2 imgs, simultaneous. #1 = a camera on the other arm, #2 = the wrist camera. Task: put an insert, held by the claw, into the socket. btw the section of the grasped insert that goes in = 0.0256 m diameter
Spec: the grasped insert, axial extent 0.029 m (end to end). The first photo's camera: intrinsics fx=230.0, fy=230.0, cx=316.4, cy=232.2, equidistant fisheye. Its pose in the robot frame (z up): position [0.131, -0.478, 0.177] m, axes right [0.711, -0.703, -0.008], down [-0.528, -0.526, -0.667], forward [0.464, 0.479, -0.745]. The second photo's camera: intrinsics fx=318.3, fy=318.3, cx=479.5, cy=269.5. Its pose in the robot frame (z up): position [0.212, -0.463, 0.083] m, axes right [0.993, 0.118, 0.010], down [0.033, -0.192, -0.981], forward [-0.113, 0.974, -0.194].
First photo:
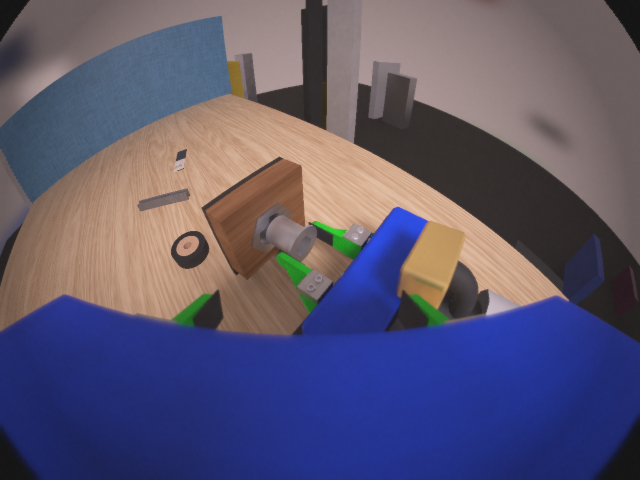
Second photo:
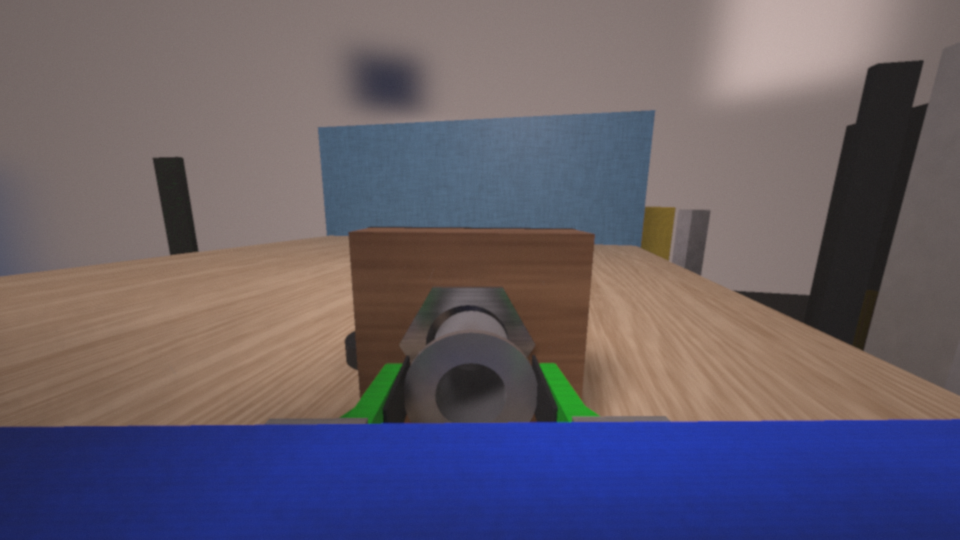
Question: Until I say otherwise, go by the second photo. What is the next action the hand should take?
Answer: It's lined up and straight, so guide it straight in.
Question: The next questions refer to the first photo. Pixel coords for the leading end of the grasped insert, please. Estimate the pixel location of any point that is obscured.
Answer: (276, 229)
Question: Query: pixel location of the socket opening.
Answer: (272, 229)
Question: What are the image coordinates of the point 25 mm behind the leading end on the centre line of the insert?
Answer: (299, 243)
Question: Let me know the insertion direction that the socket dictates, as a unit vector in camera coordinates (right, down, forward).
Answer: [-0.80, -0.45, 0.41]
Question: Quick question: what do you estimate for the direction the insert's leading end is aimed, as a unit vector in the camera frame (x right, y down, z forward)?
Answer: [-0.80, -0.45, 0.40]
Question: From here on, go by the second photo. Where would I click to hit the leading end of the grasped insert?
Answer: (471, 346)
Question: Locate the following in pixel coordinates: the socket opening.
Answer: (467, 345)
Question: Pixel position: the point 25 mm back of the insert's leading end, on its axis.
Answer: (470, 386)
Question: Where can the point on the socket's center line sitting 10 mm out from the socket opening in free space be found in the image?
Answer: (467, 358)
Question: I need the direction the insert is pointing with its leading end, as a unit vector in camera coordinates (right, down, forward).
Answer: [-0.03, -0.20, 0.98]
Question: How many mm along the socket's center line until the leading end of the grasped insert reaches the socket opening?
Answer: 3.8 mm
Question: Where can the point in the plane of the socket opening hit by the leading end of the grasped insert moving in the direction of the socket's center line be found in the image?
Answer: (471, 341)
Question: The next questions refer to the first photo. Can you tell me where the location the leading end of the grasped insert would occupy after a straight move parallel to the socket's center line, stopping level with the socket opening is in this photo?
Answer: (273, 227)
